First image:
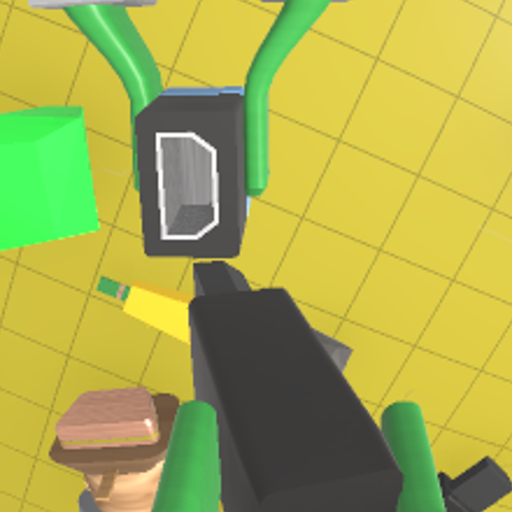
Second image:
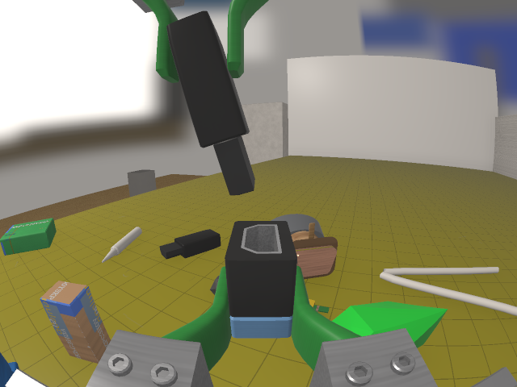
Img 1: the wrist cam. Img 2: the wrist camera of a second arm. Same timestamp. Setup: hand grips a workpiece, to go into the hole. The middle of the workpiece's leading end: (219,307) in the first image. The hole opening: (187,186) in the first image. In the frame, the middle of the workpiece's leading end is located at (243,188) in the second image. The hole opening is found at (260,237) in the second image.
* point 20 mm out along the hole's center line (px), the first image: (165,230)
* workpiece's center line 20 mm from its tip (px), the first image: (247,371)
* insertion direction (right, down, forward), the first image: [0.03, -0.32, 0.95]
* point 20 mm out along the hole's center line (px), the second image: (260,160)
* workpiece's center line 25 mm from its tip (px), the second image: (219,112)
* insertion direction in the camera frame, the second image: [0.01, 0.97, 0.25]
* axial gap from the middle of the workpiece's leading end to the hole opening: 0.0095 m
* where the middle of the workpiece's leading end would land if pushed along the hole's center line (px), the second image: (244,216)
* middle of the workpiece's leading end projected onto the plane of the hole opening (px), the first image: (225,282)
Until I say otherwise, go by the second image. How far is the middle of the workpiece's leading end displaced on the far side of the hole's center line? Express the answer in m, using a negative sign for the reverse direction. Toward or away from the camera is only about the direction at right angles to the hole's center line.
0.0169
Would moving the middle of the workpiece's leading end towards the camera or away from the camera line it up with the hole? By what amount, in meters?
0.0169 m towards
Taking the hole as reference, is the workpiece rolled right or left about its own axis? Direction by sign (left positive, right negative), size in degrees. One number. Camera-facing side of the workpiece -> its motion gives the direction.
0
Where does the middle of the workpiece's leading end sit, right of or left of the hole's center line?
left
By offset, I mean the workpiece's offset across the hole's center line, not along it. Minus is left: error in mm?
-4.8 mm
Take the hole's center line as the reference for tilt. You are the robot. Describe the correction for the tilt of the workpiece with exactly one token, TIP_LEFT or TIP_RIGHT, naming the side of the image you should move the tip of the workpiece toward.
TIP_LEFT
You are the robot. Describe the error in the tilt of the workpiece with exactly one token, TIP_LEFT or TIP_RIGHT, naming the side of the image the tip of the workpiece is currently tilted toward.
TIP_RIGHT
